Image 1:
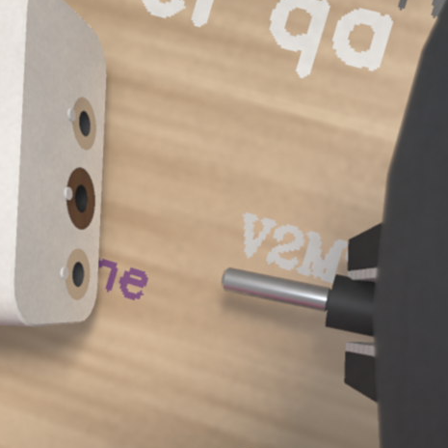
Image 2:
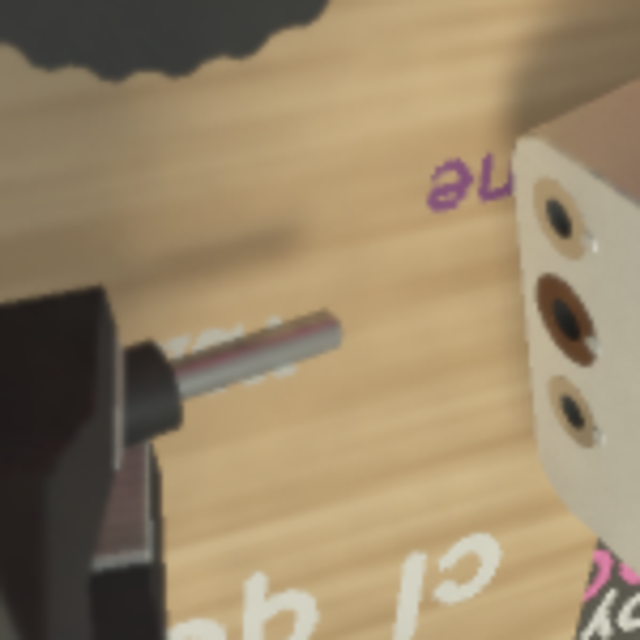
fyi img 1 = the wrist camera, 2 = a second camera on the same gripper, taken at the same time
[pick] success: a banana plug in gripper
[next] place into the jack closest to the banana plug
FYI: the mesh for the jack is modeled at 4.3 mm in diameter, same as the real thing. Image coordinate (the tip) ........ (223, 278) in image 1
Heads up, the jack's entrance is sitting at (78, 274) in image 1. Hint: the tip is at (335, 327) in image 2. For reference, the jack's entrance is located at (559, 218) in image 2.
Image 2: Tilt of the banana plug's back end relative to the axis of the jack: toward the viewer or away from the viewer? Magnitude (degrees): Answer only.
Toward, 7°
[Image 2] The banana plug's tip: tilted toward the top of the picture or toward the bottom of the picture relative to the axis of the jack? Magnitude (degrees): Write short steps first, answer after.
Tip at (335, 327)
20 mm back along its center line: (142, 391)
If it were straight, that would be at (147, 419)
The difference has a component of 27.1 px toward the top of the picture
At about 11.0 px/mm, that's 27.1 / 11.0 = 2.5 mm
Its back end leans asin(2.5 / 20) = 7° that way, so its tip points toward the bottom of the picture
Answer: Down, 7°
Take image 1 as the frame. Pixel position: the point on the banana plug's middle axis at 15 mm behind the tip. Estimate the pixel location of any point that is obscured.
(312, 296)
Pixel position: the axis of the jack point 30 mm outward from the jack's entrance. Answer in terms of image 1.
(252, 279)
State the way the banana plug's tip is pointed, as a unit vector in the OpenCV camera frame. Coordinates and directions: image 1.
[-0.97, -0.20, 0.12]
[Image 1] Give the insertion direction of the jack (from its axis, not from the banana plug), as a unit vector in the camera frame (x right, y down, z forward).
[-0.99, -0.03, 0.11]
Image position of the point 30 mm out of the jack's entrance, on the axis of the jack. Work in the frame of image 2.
(291, 349)
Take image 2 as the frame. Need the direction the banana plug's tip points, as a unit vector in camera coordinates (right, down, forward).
[0.90, -0.31, 0.30]
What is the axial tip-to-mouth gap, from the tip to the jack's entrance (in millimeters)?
25.2 mm
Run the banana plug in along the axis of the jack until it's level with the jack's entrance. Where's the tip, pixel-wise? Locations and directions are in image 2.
(559, 218)
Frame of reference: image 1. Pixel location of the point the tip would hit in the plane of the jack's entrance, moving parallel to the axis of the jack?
(78, 274)
